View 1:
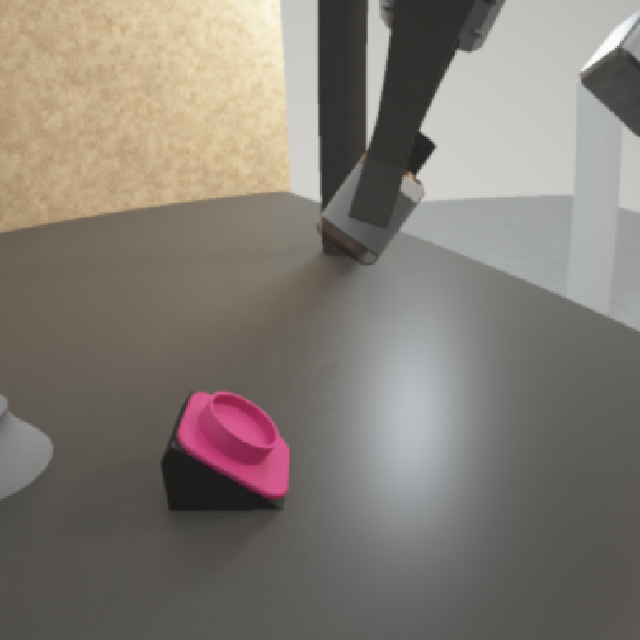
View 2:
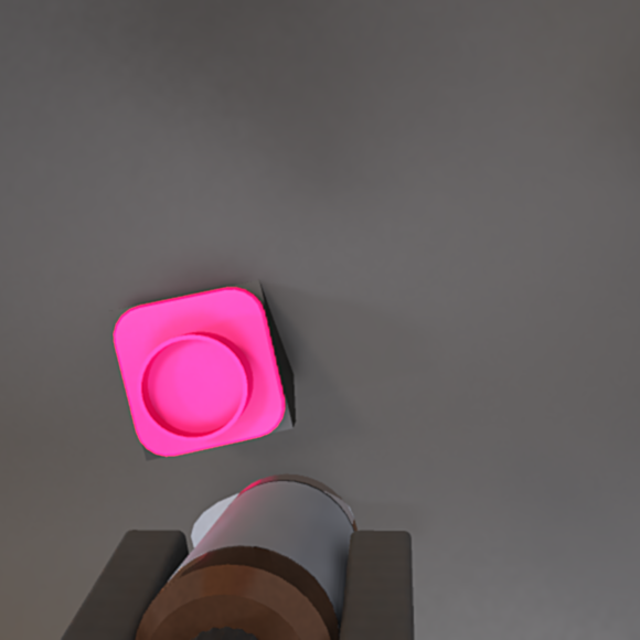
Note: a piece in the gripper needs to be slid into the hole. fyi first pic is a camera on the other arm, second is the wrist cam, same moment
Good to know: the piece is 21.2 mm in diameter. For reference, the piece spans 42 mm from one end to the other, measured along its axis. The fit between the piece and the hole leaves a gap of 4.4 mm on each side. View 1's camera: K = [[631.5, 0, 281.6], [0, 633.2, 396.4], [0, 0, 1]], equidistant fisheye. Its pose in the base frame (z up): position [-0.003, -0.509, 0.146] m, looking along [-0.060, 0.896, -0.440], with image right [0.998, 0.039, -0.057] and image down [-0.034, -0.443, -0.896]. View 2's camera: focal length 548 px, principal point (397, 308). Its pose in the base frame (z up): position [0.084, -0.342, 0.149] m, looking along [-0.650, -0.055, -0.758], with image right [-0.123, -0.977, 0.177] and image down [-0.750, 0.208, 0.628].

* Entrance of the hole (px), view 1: (245, 419)
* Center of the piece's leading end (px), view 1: (341, 248)
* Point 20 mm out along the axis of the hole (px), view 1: (272, 381)
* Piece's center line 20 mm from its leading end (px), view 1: (380, 194)
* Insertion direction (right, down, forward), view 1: [-0.55, 0.74, 0.39]
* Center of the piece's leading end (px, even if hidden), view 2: (292, 536)
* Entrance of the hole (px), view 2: (192, 388)
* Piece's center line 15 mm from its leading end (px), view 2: (266, 592)
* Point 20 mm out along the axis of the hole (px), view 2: (169, 404)
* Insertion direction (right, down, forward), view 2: [-0.07, -0.06, 1.00]
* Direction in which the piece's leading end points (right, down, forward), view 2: [0.03, -0.06, 1.00]
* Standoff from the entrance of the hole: 84.0 mm
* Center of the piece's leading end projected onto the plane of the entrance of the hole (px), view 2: (325, 407)
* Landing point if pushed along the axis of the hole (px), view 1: (200, 450)

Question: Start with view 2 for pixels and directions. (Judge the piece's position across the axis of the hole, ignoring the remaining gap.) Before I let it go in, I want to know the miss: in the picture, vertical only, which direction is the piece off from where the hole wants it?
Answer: Down

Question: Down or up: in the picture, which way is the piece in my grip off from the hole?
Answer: down

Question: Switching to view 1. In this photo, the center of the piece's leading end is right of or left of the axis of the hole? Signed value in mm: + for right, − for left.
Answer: -7.0
